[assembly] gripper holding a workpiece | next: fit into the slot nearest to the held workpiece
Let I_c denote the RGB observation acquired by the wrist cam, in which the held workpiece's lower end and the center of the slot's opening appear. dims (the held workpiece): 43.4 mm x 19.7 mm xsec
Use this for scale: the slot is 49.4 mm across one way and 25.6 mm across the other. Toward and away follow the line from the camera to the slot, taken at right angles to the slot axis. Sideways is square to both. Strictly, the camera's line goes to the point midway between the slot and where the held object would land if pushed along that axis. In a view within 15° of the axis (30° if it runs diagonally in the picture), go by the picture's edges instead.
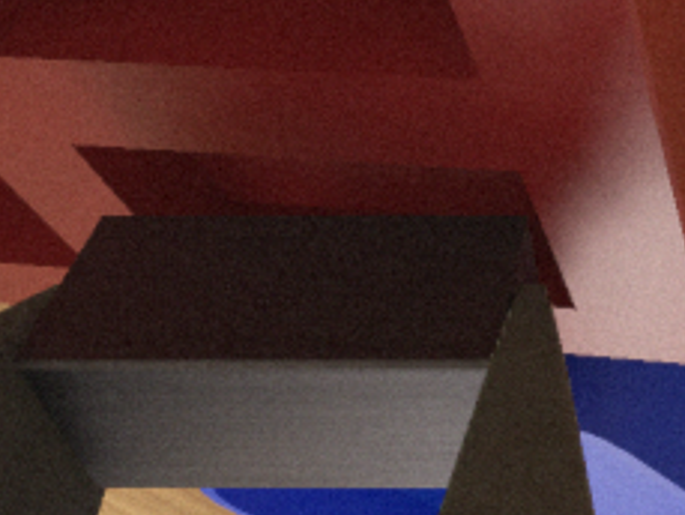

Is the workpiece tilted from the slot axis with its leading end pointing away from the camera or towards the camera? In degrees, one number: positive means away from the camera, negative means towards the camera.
14
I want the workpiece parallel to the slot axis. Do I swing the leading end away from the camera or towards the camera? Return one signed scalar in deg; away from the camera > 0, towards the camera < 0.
-14
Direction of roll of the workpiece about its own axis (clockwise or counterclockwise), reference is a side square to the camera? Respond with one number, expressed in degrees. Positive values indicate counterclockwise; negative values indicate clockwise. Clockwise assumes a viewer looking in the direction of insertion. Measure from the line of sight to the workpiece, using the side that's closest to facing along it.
27
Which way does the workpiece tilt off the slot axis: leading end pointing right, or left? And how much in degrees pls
left, 2 deg
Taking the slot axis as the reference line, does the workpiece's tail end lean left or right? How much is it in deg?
right, 2 deg
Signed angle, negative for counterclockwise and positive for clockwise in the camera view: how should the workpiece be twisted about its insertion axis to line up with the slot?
-4°
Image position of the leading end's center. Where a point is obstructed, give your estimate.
[339, 278]
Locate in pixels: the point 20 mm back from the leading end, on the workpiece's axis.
[283, 429]
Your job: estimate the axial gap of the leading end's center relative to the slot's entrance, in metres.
0.0051 m
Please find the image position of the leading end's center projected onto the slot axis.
[319, 269]
